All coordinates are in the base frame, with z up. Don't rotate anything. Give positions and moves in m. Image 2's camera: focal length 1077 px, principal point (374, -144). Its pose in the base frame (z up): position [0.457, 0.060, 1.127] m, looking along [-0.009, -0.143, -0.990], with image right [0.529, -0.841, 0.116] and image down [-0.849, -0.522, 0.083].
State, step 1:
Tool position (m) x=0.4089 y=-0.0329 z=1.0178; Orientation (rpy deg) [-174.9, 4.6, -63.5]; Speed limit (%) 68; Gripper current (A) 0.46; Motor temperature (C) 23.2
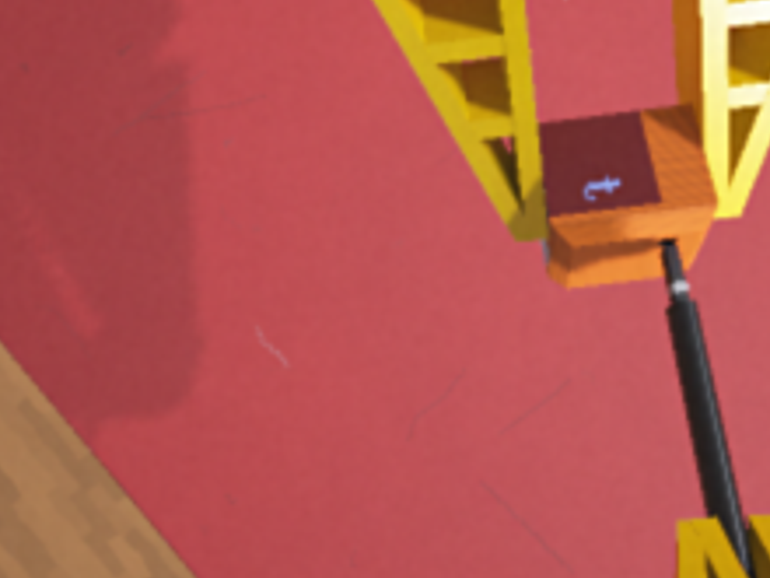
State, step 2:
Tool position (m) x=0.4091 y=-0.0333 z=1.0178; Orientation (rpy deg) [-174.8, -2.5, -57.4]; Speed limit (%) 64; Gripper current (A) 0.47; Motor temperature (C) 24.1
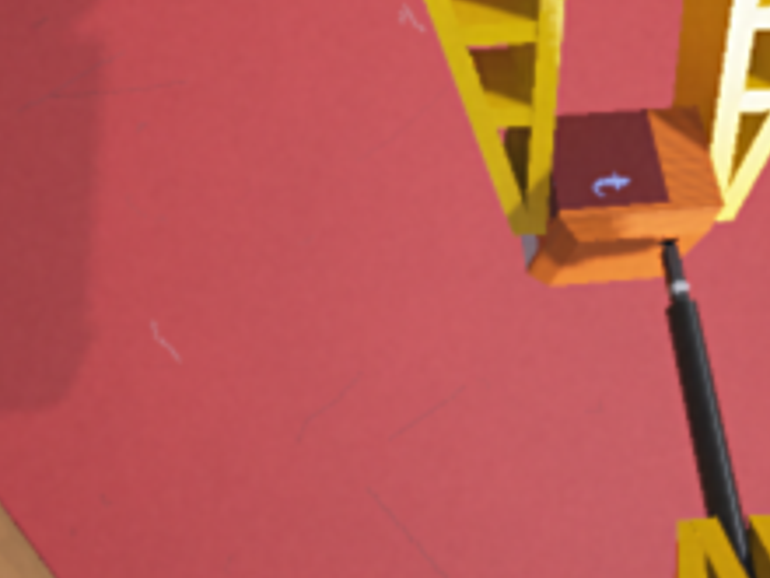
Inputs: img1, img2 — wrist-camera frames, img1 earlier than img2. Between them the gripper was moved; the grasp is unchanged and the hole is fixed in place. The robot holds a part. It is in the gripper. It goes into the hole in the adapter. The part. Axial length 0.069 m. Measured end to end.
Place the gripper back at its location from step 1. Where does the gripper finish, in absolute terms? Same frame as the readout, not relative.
x=0.4089 y=-0.0329 z=1.0178

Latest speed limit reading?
64%
